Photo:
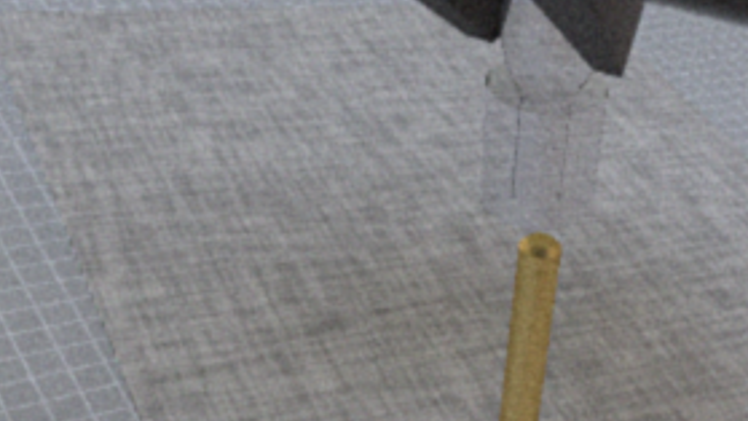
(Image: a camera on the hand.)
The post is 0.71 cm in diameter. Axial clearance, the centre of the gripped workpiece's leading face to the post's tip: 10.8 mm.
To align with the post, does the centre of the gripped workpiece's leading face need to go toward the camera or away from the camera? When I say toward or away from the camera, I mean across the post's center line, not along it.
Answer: Away

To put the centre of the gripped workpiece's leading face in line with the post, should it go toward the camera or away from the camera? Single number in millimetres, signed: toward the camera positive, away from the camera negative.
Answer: -6

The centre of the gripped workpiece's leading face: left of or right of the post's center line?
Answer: Left

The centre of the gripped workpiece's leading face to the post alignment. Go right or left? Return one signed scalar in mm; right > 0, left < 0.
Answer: +2

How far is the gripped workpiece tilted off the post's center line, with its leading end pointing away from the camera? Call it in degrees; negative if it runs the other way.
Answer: +3

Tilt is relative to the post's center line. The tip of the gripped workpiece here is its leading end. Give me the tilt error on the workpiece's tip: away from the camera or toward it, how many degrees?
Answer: Away from the camera, 3°

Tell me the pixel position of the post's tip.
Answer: x=541, y=240

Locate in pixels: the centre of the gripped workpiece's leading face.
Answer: x=535, y=199

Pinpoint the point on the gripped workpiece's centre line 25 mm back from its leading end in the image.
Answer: x=550, y=50

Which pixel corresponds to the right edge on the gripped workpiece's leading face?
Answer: x=592, y=205

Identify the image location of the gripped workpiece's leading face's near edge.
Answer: x=531, y=231

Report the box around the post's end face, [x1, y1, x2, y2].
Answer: [526, 232, 555, 248]

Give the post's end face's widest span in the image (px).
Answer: 29 px

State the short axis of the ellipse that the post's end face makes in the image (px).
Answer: 16 px

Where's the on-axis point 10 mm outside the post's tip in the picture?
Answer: x=547, y=186

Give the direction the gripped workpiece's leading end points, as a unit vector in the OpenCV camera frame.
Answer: [-0.11, 0.77, 0.62]

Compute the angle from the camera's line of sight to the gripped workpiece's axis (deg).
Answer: 57 deg

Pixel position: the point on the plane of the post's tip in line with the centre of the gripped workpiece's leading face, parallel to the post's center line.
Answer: x=528, y=258

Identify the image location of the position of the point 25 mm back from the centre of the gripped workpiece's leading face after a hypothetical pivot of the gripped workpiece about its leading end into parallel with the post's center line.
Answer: x=553, y=46
